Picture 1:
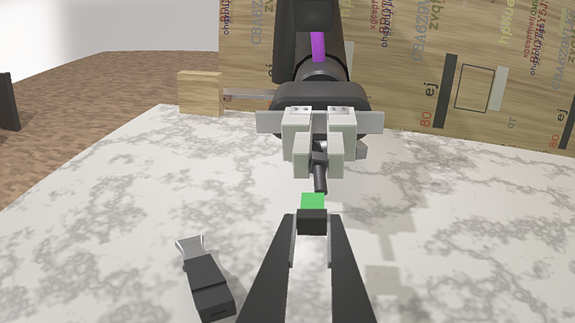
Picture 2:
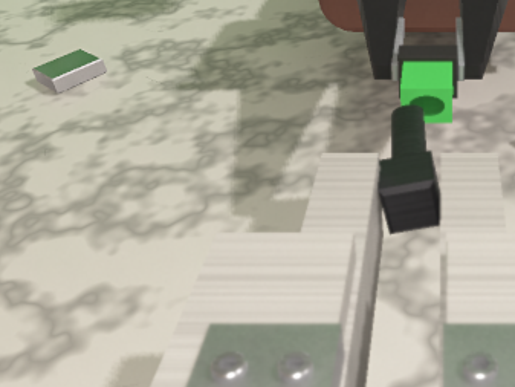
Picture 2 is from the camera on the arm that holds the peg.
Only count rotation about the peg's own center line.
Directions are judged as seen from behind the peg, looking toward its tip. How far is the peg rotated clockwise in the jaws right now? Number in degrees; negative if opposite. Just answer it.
-10
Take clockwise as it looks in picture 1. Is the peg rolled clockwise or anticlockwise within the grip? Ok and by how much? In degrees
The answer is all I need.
10 degrees clockwise
